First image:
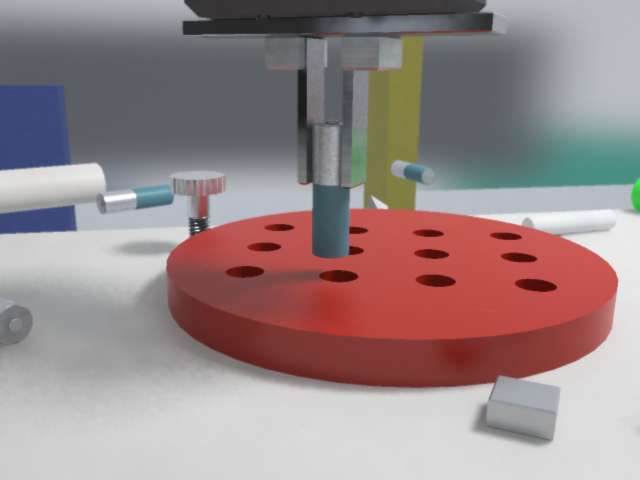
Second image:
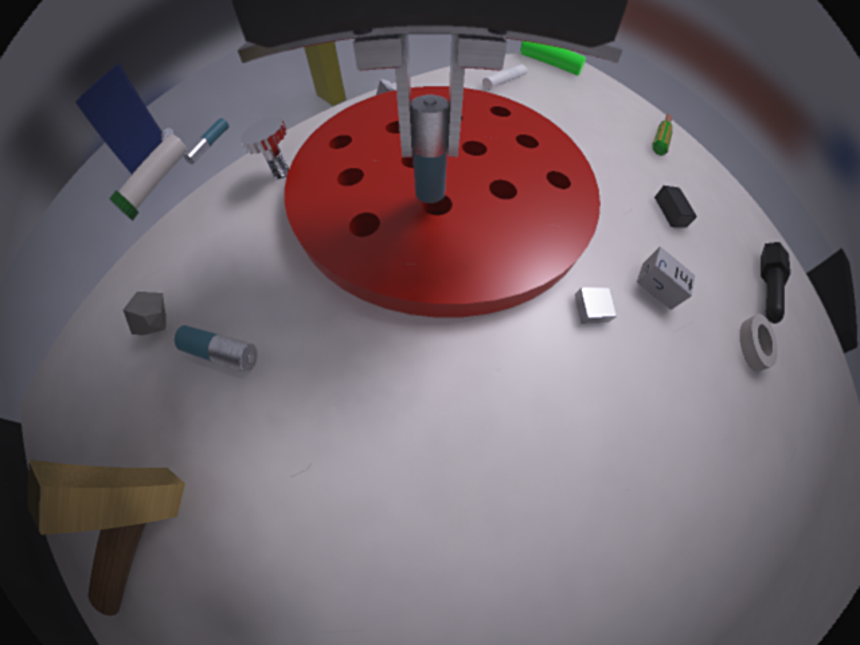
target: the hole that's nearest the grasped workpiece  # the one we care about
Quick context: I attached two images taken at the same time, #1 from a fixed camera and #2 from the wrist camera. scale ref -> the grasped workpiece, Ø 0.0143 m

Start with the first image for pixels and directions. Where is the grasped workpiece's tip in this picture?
(330, 253)

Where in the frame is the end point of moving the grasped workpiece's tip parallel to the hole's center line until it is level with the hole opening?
(330, 274)

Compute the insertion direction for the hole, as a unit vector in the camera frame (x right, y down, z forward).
[-0.01, 0.96, 0.26]

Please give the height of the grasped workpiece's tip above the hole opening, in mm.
8.6

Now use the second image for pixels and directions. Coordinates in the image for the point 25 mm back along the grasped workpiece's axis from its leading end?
(429, 152)

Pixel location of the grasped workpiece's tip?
(429, 192)

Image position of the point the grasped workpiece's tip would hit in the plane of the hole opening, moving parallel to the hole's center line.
(429, 204)

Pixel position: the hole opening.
(437, 204)

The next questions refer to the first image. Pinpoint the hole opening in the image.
(338, 276)

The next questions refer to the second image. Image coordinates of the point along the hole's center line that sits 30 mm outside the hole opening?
(438, 158)

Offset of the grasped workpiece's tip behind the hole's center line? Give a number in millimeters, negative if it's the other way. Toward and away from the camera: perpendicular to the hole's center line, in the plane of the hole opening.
-0.4

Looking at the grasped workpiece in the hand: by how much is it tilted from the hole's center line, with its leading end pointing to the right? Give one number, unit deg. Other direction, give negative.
0
